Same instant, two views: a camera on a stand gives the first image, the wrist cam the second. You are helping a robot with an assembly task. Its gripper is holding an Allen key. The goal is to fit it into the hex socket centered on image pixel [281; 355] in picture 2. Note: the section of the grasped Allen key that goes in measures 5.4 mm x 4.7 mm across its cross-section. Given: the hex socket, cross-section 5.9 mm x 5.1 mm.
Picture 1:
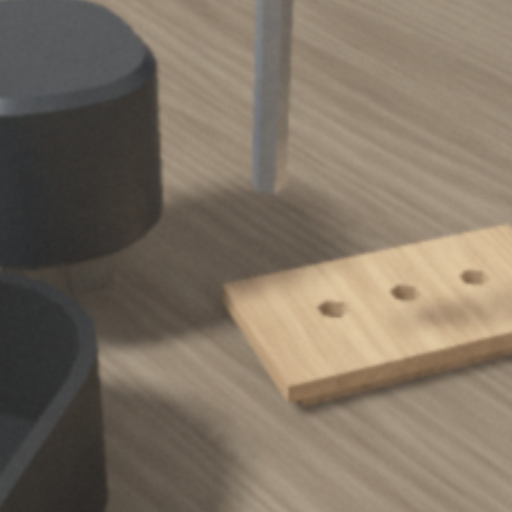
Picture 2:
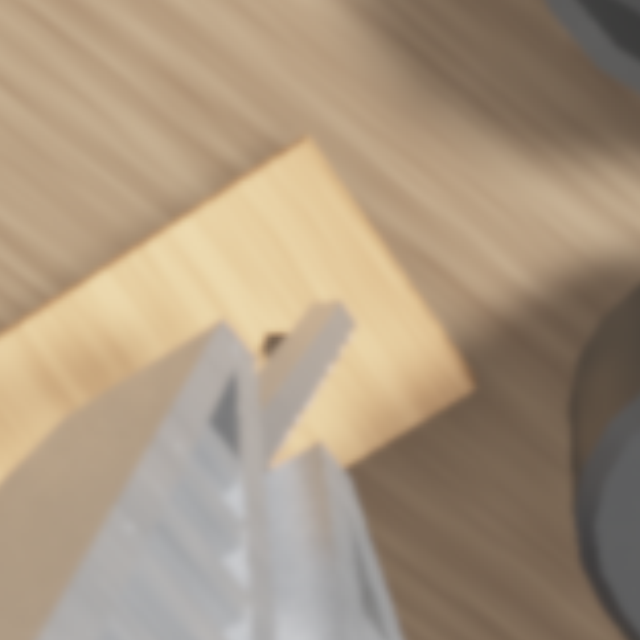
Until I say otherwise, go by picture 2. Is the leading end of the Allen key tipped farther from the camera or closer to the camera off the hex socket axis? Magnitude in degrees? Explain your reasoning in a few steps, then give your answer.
Leading end at [329, 324]
30 mm back along its center line: [276, 401]
If it were straight, that would be at [298, 447]
The difference has a component of 37.7 px closer to the camera
At about 11.45 px/mm, that's 37.7 / 11.45 = 3.3 mm
Its back end leans asin(3.3 / 30) = 6° that way, so its leading end points farther from the camera
Answer: 6° farther
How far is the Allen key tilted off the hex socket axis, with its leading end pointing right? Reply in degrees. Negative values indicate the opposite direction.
+5
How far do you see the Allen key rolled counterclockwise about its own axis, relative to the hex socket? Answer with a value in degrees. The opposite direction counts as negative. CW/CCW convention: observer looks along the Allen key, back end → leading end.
0
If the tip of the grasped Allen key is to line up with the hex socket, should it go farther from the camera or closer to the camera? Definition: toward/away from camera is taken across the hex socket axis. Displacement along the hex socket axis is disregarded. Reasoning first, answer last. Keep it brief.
Picture 2: leading end at [329, 324], hex socket at [281, 355]
Picture 1: leading end at [268, 185], hex socket at [333, 308]
Let g be the gap along the axis, d the offset away from picture 2's camera, and s the offset to the right in picture 2
s ≈ 3.9 mm
In picture 2 it looks -4.0 mm out along the axis: 0.36 g + 0.93 d - 0.02 s = -4.0
In picture 1 it looks 19.2 mm out along the axis: 0.83 g + 0.5 d + 0.24 s = 19.2
Solving: g = 32.0 mm, d = -16.6 mm
Answer: Farther
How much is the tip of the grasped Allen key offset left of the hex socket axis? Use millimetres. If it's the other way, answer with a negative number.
-3.9
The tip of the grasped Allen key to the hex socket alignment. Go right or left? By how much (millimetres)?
3.9 mm left
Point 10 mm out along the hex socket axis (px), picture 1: [334, 260]
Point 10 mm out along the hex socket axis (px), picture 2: [271, 388]
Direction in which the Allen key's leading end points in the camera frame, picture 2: [0.11, -0.25, 0.96]
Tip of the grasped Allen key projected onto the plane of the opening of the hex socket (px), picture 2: [354, 224]
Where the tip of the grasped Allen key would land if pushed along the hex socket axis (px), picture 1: [269, 351]
